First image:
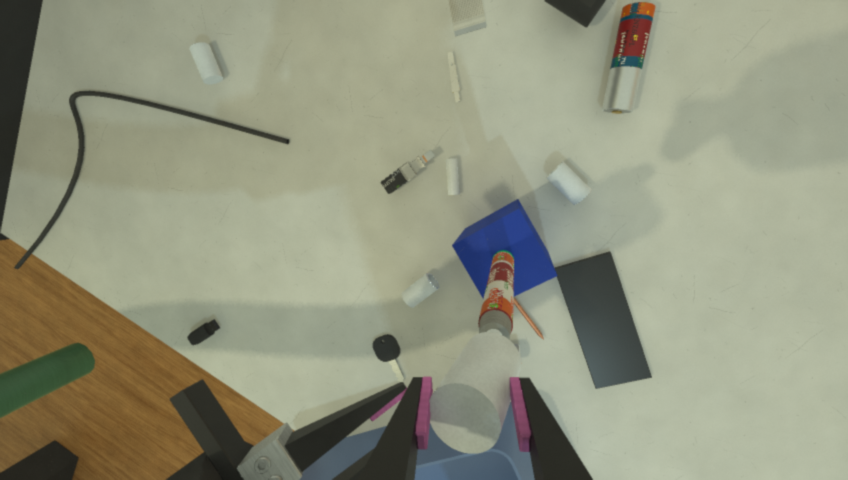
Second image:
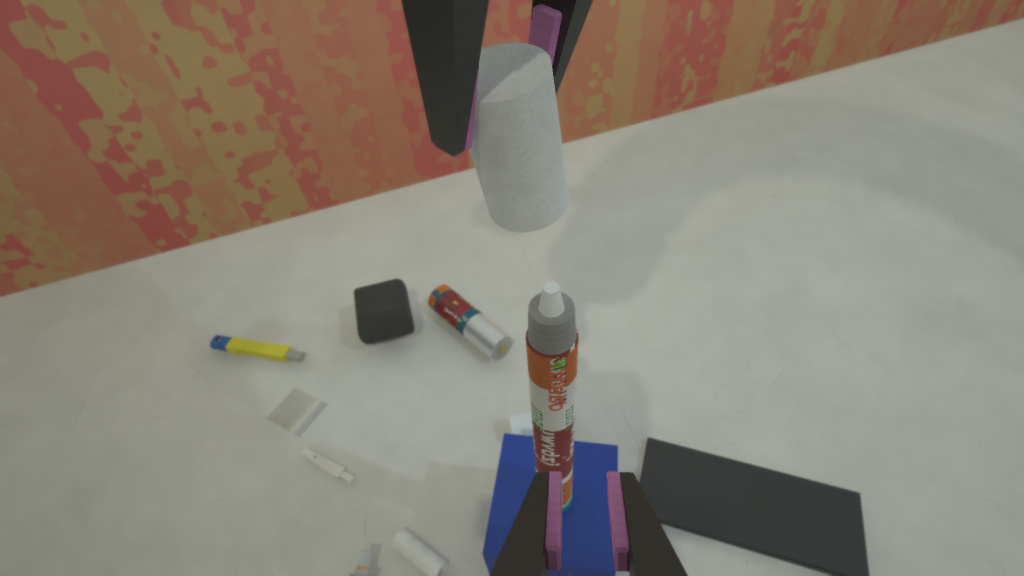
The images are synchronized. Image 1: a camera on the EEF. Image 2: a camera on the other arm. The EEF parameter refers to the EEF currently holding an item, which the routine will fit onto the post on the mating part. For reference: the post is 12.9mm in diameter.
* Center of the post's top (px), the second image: (551,287)
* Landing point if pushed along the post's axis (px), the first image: (495,329)
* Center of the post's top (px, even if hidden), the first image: (492,345)
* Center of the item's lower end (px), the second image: (528,203)
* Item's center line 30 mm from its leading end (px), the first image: (464,416)
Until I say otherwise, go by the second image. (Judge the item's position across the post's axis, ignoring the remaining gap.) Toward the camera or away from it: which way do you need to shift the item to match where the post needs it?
Toward
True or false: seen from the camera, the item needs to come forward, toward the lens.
True
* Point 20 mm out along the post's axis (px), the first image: (489,374)
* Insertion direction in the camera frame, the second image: [0.05, 0.68, 0.73]
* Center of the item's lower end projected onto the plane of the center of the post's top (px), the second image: (532,274)
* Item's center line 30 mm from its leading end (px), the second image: (500,76)
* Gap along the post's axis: 21.8 mm
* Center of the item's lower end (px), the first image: (492,358)
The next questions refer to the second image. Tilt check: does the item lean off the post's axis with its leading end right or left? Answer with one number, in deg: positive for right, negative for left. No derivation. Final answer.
+7
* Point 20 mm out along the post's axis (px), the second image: (550,222)
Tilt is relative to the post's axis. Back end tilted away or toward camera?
toward
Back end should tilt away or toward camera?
away
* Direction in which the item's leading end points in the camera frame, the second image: [0.17, 0.59, 0.79]
